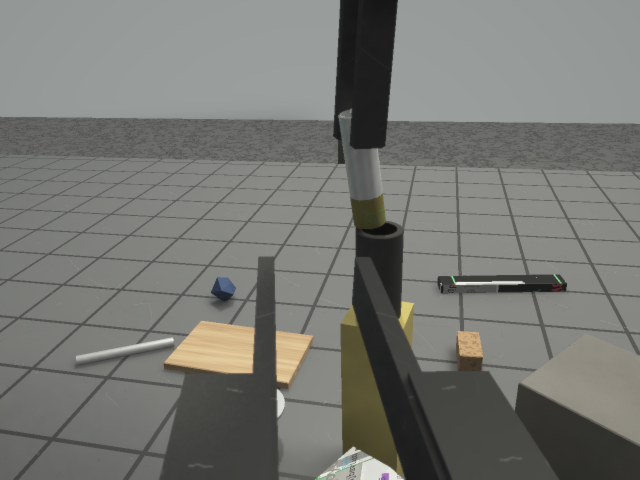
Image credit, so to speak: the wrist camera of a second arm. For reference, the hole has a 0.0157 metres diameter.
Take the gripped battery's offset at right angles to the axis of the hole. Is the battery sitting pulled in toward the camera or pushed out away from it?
Pushed out away from the camera, 4.3 mm.
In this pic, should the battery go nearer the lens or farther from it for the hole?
Nearer
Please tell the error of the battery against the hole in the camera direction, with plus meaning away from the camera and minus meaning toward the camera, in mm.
+4.3 mm
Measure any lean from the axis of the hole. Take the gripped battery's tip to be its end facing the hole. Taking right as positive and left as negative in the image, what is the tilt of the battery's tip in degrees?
7°
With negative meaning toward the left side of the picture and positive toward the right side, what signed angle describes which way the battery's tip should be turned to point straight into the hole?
-7°
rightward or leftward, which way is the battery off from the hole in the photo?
leftward
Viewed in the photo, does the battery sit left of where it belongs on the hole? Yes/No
Yes
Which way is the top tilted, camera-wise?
Toward the camera.
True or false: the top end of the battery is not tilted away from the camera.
True
